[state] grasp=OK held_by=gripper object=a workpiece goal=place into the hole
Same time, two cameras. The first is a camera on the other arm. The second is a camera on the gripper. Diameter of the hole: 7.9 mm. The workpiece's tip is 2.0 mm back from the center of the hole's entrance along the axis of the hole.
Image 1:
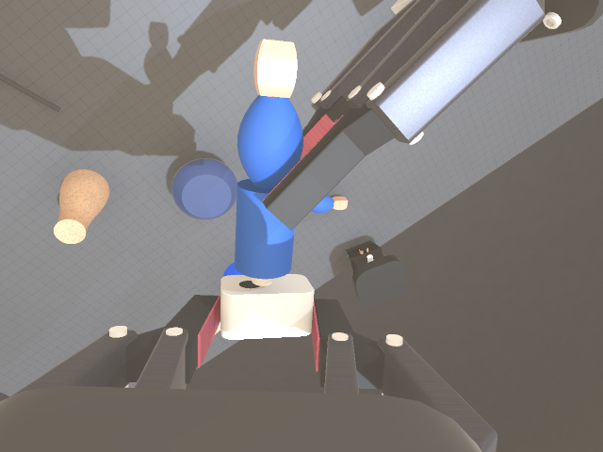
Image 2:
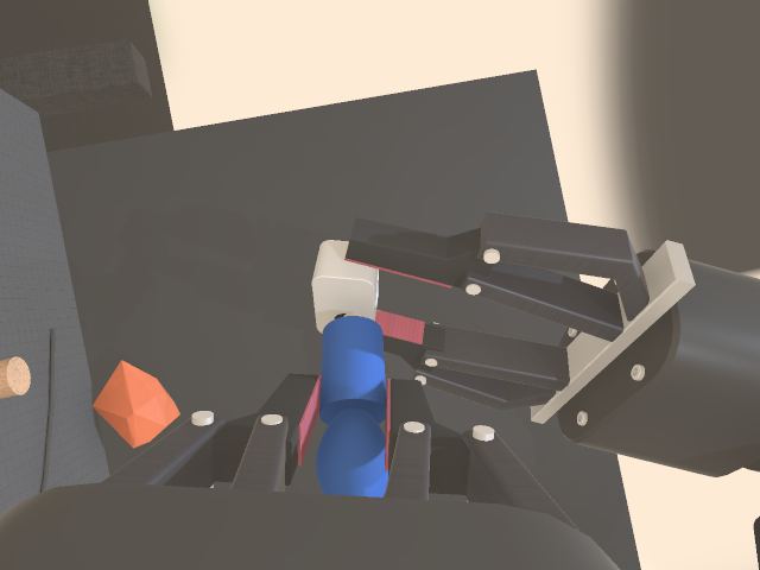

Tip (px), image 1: (262, 281)
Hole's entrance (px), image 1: (250, 284)
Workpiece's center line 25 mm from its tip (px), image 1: (266, 213)
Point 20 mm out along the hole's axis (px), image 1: (251, 229)
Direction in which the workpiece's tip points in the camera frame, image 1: [-0.09, 0.94, 0.34]
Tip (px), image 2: (352, 319)
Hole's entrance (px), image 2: (345, 320)
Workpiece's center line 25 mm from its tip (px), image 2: (353, 386)
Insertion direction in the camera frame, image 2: [0.09, -0.76, 0.65]
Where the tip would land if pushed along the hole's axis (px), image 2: (353, 314)
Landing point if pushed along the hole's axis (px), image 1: (261, 286)
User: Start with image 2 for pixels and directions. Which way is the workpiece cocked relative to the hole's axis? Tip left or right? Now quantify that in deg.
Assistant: 7° left
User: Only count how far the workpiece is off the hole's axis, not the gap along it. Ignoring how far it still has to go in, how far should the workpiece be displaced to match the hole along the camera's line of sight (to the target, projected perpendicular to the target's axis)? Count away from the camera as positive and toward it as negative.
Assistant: +4.1 mm
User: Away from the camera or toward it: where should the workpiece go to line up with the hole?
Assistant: Away from it
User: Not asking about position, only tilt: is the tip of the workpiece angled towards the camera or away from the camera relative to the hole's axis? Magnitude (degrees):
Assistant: 1° away
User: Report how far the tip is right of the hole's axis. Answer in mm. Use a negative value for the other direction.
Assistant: 2.2
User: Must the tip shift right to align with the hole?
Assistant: No
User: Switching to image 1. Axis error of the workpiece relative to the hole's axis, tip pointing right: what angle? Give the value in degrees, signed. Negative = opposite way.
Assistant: -1
